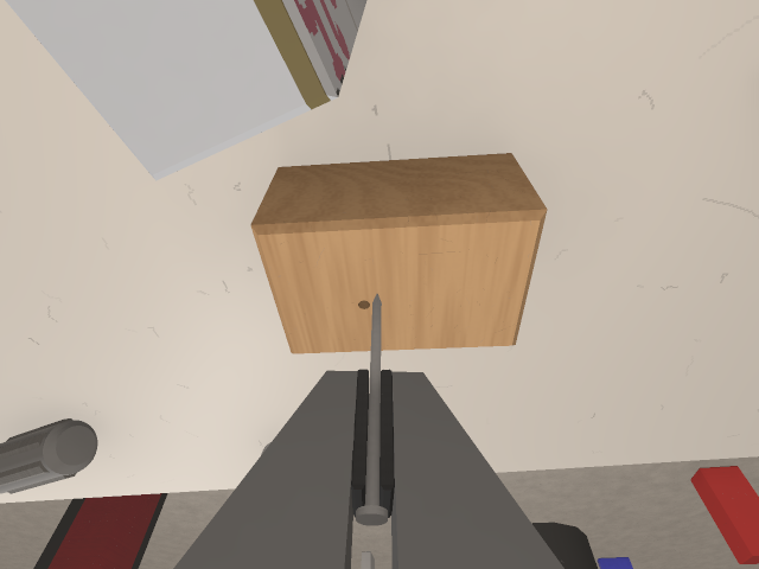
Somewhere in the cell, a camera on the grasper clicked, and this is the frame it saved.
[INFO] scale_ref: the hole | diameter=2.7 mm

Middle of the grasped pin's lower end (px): (377, 293)
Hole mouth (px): (364, 304)
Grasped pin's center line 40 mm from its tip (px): (372, 484)
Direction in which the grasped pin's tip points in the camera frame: [0.01, -0.64, 0.77]
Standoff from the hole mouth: 2.8 mm
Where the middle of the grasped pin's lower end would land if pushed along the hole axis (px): (377, 285)
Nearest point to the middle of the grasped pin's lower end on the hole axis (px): (363, 313)
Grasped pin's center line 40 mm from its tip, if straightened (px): (374, 484)
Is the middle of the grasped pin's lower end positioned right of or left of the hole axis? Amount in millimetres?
Right, 2.9 mm
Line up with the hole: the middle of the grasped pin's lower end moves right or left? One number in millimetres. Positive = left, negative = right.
2.9
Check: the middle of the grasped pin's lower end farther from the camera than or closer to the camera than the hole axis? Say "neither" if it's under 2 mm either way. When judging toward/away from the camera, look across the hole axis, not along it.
Closer
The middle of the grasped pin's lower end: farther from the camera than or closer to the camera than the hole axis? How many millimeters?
Closer, 6.0 mm
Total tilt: 0.4°
